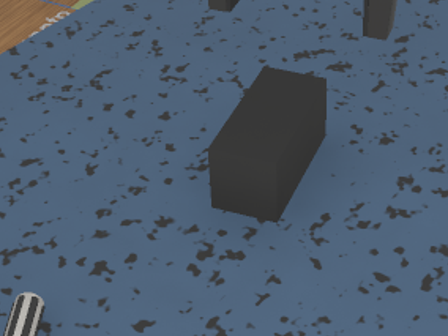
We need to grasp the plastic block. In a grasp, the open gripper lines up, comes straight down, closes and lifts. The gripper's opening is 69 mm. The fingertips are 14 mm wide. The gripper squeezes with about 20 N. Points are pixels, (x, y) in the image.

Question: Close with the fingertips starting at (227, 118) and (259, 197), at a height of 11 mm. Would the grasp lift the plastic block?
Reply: No
